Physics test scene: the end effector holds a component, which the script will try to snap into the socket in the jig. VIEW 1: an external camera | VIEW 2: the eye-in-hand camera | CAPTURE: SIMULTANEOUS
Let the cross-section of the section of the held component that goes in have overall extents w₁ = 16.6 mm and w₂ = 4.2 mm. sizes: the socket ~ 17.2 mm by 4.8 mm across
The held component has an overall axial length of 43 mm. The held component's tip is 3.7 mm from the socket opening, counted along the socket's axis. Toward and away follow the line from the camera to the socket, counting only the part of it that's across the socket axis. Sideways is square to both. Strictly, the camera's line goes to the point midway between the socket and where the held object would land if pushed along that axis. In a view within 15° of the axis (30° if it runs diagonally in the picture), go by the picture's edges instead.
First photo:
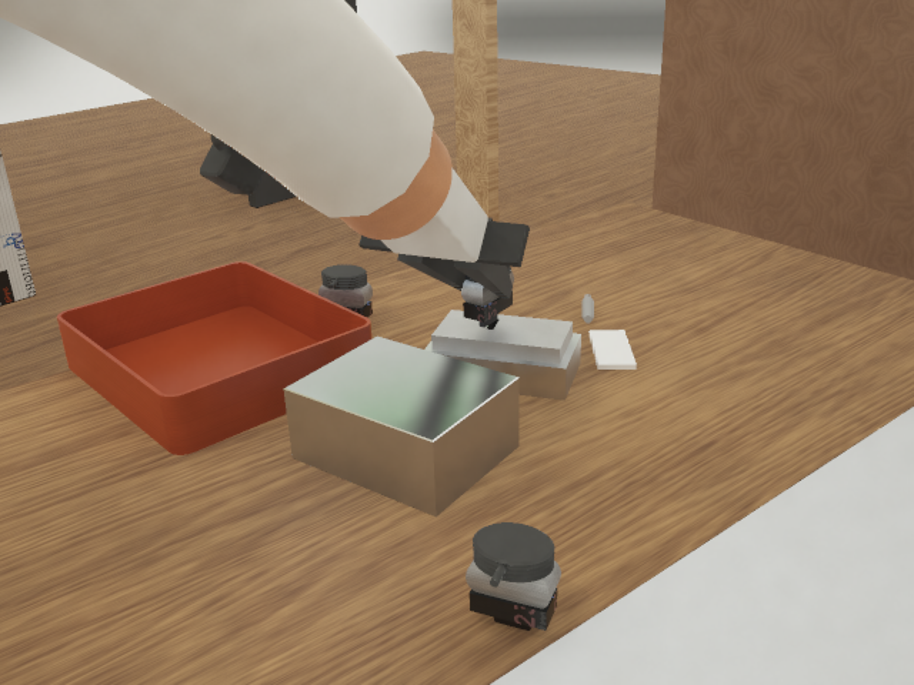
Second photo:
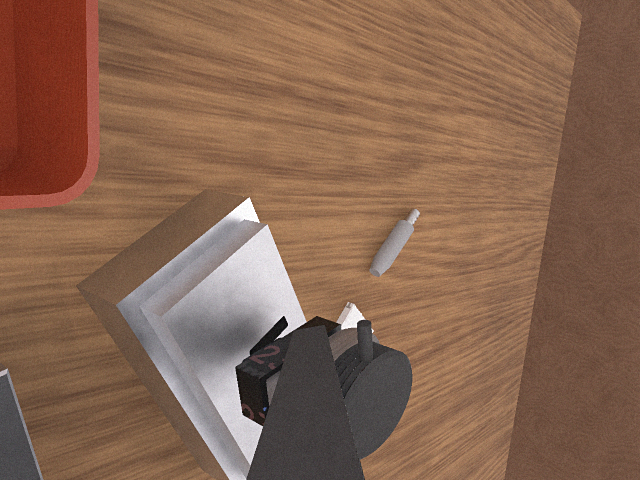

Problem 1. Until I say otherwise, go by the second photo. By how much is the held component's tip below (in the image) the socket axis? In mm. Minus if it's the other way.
5.3
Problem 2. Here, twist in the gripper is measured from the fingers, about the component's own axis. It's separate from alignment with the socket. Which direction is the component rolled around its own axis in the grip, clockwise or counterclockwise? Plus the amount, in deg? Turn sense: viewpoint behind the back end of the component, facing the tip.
Clockwise, 11 deg
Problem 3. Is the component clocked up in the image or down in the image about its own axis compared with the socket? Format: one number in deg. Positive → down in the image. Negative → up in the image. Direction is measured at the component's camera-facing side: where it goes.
-18
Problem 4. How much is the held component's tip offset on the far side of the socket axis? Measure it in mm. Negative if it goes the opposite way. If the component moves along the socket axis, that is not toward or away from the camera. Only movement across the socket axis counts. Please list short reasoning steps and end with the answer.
The second photo: tip at [262, 354], socket at [269, 338]
The first photo: tip at [488, 322], socket at [493, 324]
Let g be the gap along the axis, d the offset away from the second photo's camera, and s the offset downward in the second photo
s ≈ 5.3 mm
In the second photo it looks -0.1 mm out along the axis: 0.75 g + 0.66 d - 0.01 s = -0.1
In the first photo it looks -2.8 mm across the axis (right is positive): 0.97 d + 0.24 s = -2.8
Solving: g = 3.6 mm, d = -4.2 mm
Answer: -4.2
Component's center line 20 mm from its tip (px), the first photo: [488, 293]
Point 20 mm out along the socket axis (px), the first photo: [492, 295]
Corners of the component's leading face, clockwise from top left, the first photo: [479, 326], [492, 317], [497, 319], [484, 327]
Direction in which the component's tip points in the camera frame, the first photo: [0.03, 0.90, 0.43]
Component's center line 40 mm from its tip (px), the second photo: [369, 401]
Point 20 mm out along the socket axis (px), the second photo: [316, 357]
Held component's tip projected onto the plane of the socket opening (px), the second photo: [254, 350]
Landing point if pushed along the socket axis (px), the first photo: [488, 328]
